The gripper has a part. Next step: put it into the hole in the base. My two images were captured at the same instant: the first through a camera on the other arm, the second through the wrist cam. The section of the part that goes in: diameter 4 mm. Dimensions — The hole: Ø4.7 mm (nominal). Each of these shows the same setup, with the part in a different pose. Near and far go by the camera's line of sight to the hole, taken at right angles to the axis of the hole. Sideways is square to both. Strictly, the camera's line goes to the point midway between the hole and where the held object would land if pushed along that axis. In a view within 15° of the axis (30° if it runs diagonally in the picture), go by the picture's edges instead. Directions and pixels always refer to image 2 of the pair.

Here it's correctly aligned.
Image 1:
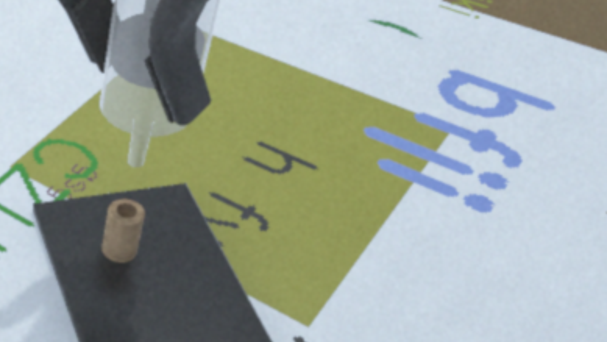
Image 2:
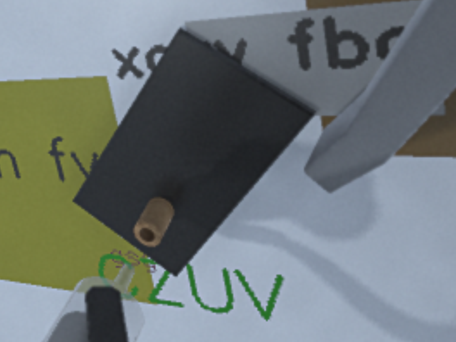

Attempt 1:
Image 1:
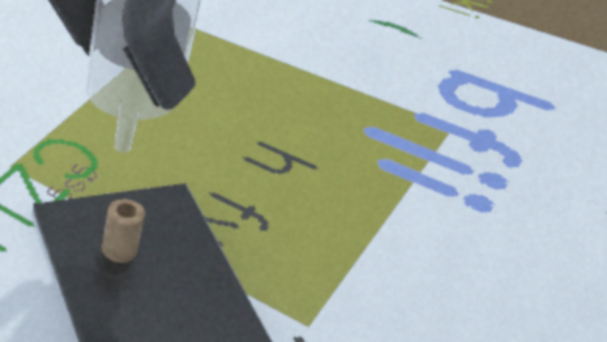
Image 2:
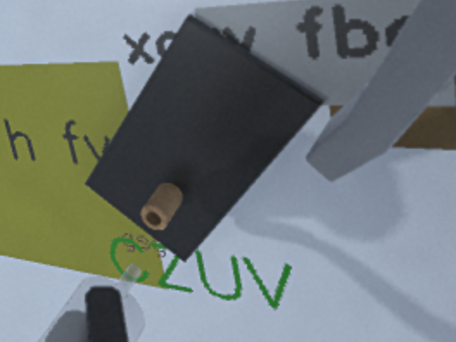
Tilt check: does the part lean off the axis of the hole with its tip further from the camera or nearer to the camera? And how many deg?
0°
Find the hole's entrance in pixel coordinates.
(153, 218)

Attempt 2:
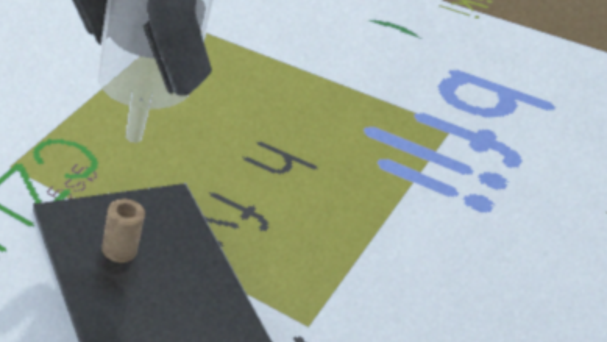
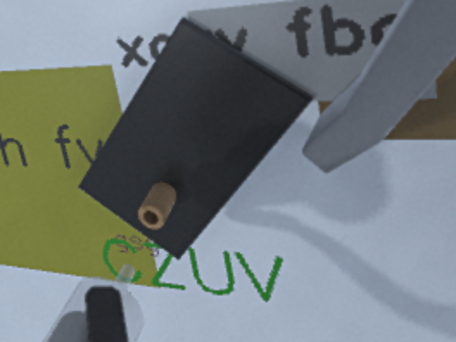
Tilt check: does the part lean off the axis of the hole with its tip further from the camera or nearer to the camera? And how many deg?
0°
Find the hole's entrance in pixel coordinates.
(150, 217)

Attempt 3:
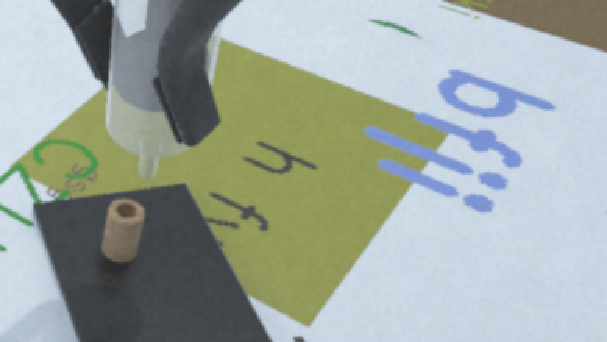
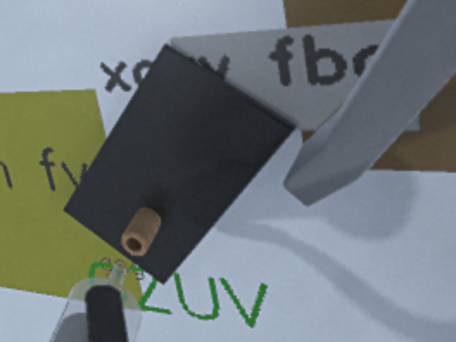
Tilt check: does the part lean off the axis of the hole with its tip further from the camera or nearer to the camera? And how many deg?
4° further
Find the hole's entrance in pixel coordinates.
(133, 244)

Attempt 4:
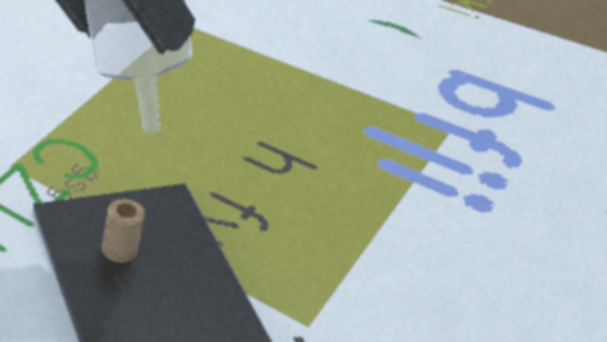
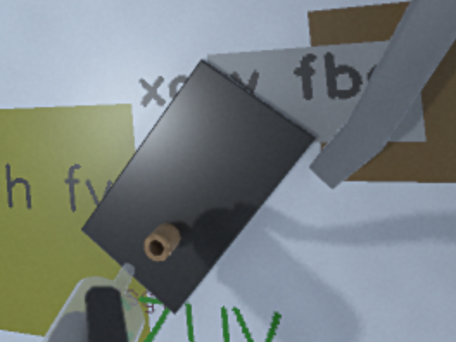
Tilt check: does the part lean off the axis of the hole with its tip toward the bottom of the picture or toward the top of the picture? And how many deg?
20° up
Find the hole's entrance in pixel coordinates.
(156, 248)

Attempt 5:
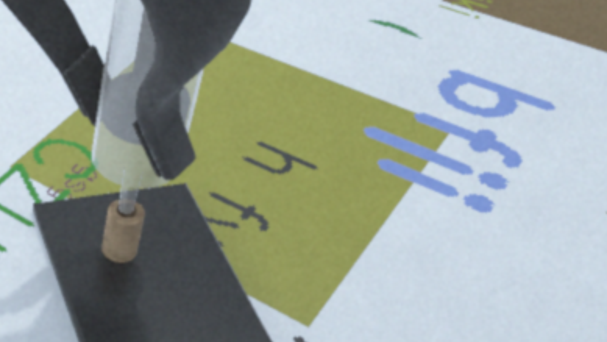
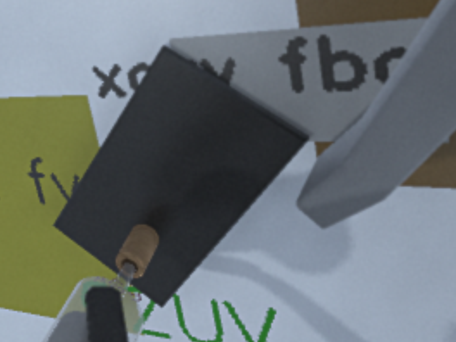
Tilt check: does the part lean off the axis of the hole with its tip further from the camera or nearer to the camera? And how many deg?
0°
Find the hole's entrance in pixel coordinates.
(129, 266)
